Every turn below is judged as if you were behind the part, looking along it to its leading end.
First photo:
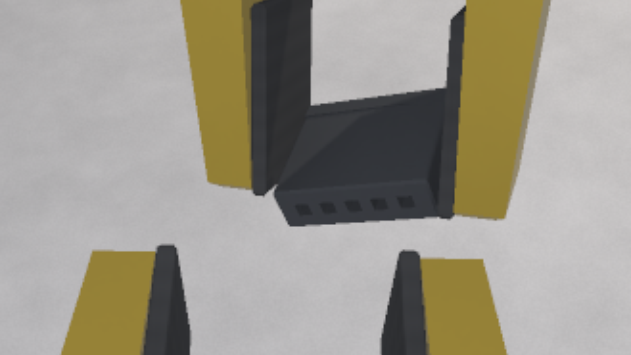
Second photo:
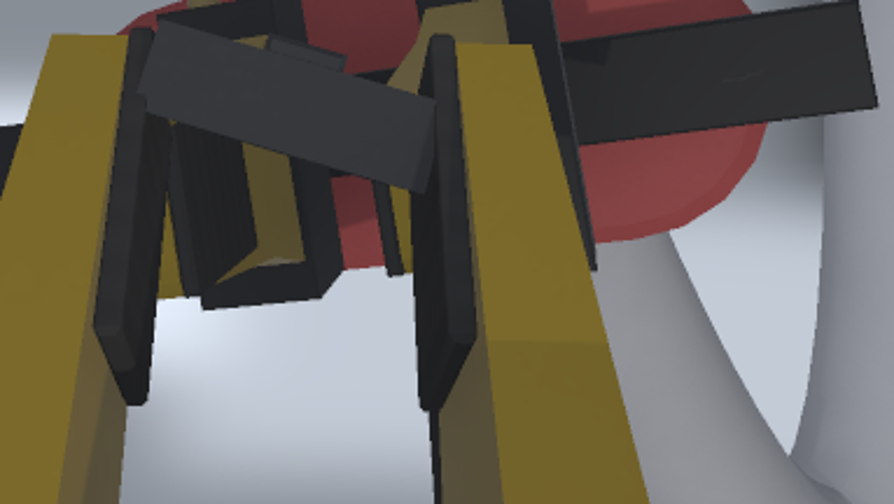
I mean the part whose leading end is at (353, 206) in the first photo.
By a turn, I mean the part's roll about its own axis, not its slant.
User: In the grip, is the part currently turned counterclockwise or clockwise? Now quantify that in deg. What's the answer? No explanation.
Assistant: Clockwise, 15.1 degrees
